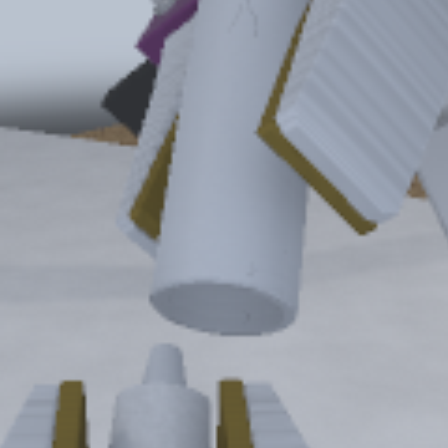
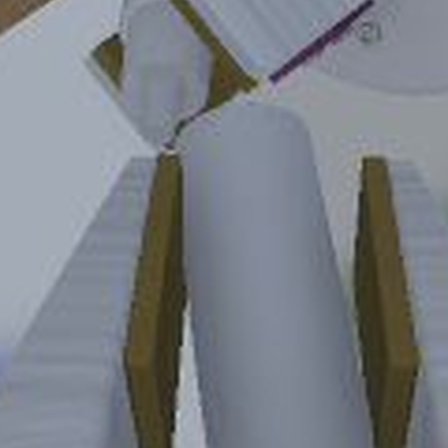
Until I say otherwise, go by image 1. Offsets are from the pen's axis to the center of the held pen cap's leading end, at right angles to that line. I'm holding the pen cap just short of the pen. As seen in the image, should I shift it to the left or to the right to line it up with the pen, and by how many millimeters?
To the left, 5.8 mm
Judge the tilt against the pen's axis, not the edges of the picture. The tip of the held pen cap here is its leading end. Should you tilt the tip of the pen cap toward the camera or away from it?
toward
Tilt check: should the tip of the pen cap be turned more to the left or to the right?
right
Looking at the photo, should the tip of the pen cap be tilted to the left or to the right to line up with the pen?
To the right.
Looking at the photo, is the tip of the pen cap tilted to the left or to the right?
To the left.
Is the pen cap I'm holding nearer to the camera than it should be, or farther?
It's nearer than it should be.
